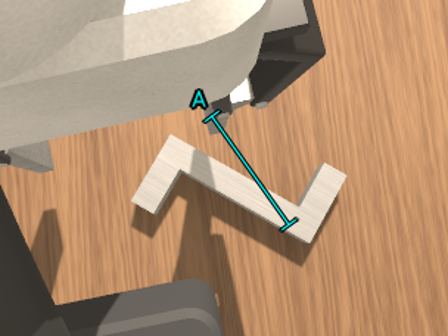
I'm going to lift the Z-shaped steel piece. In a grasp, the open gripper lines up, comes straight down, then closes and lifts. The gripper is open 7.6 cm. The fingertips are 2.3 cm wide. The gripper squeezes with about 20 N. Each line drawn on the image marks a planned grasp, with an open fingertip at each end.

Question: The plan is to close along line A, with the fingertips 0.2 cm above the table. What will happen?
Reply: A finger hits the Z-shaped steel piece on the way in.
